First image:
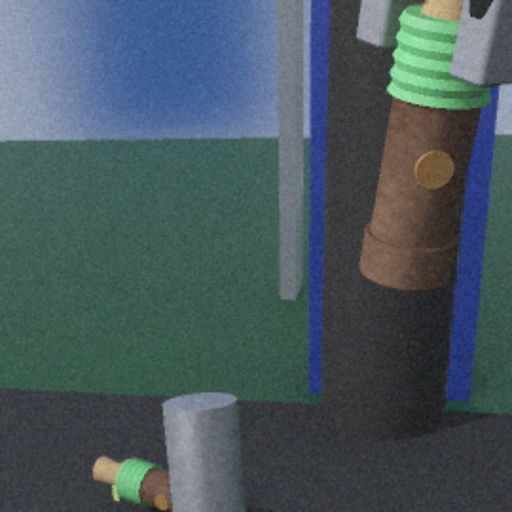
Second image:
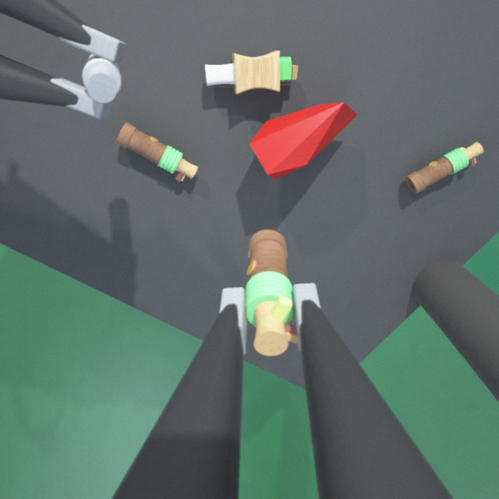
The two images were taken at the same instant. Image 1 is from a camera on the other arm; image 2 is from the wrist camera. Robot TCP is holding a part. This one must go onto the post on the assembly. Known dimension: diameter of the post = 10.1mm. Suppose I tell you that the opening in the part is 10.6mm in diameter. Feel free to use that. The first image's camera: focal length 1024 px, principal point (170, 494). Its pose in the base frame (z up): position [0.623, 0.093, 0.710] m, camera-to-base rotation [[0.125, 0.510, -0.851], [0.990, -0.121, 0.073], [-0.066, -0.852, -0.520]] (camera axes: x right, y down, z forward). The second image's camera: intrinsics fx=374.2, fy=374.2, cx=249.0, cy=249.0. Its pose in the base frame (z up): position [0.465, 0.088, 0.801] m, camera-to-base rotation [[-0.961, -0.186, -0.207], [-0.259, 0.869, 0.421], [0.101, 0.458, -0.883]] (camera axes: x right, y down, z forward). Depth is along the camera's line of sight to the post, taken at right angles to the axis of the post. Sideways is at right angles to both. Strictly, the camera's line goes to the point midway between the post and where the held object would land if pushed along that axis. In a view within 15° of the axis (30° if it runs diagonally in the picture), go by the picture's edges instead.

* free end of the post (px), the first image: (199, 401)
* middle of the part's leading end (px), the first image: (403, 272)
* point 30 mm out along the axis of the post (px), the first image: (179, 168)
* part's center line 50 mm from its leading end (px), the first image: (453, 21)
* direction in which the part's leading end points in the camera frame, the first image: [-0.05, 0.81, 0.59]
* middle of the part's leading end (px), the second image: (267, 245)
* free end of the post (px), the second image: (102, 88)
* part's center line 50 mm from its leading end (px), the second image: (269, 311)
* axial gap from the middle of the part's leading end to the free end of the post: 3.2 mm
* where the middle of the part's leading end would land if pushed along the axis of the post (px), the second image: (265, 242)
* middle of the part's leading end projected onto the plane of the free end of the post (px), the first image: (403, 287)

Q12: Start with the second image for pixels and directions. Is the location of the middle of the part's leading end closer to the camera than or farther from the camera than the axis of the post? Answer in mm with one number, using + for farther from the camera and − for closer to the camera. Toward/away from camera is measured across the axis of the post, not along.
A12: +97.0

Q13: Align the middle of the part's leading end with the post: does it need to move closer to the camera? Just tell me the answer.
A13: yes

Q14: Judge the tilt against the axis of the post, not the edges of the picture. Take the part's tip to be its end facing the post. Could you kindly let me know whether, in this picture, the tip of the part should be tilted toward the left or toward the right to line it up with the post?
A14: The tip should be tilted toward the left.

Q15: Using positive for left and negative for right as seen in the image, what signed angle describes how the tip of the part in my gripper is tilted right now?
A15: -18°

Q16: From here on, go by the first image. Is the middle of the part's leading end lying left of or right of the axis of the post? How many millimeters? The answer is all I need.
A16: right, 34.2 mm

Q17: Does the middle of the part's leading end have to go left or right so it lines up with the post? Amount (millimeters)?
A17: left, 34.2 mm
